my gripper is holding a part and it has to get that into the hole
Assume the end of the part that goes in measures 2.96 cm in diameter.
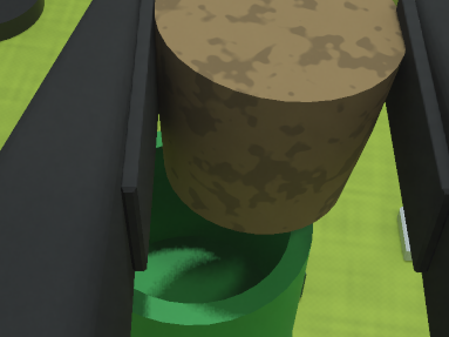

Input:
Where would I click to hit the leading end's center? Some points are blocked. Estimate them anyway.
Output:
(255, 162)
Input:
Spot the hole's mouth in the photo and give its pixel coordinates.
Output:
(192, 216)
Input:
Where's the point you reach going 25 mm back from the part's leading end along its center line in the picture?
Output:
(279, 25)
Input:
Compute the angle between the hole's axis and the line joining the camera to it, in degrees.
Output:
36.8°
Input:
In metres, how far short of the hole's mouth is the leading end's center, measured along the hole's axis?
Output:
0.0109 m
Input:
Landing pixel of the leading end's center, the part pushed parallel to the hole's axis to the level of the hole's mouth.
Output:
(249, 208)
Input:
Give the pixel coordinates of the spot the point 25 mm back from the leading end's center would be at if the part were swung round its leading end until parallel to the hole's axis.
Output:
(270, 30)
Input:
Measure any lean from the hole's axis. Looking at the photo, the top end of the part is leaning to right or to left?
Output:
right
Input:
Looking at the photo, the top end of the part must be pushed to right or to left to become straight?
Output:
left
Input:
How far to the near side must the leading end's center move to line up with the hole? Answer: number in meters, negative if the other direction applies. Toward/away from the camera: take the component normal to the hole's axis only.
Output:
+0.0024
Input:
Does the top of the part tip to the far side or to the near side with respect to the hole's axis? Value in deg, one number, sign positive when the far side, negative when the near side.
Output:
+2.9
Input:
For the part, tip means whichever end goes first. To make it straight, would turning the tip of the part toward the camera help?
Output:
No
